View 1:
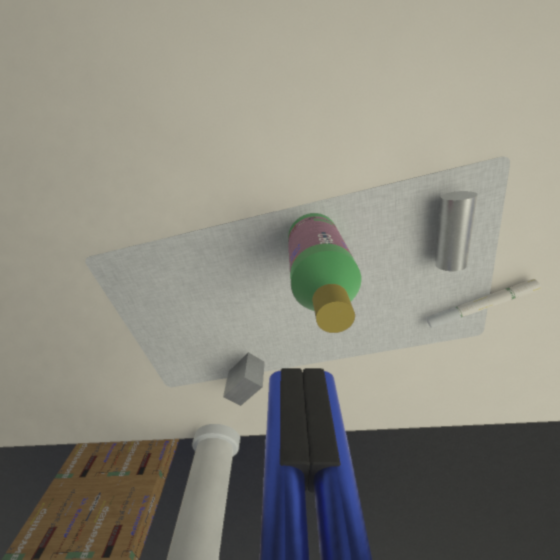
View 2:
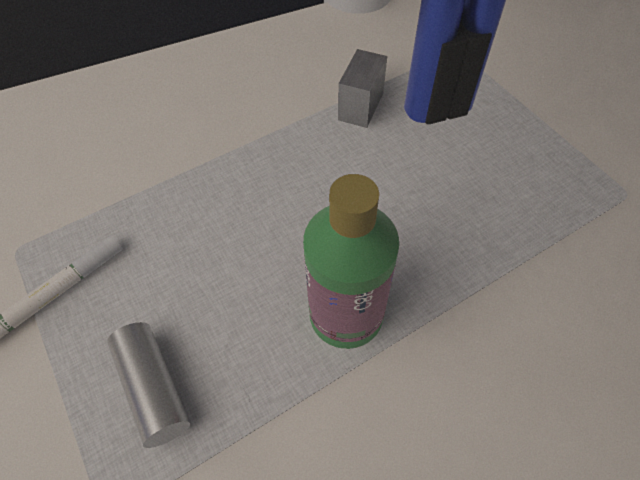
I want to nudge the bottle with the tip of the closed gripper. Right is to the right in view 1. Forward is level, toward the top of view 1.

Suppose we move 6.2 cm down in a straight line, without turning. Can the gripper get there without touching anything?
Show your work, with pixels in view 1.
Path of the gripper's tip: [301, 382] to [295, 304]
Height above the table: 23.5 cm to 17.2 cm
Nothing is in the way.
Answer: Yes
